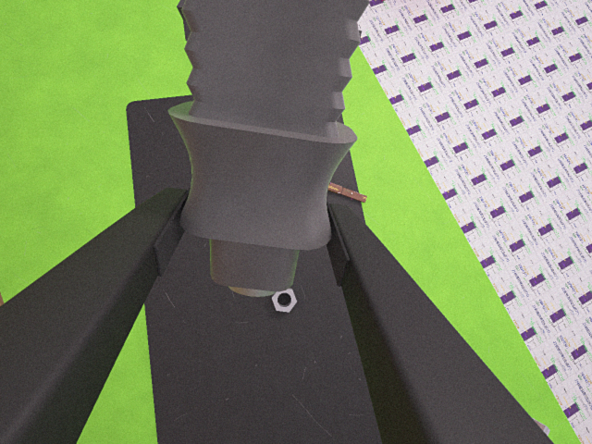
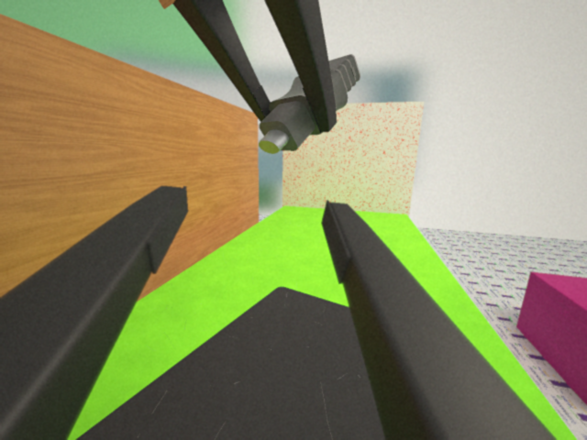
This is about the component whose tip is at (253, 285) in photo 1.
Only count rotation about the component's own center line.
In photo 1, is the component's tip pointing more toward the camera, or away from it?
away
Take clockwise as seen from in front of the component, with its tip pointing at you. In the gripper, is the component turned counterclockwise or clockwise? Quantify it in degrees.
5 degrees counterclockwise
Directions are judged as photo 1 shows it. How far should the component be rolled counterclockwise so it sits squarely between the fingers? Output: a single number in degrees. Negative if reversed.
5
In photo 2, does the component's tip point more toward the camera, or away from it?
toward
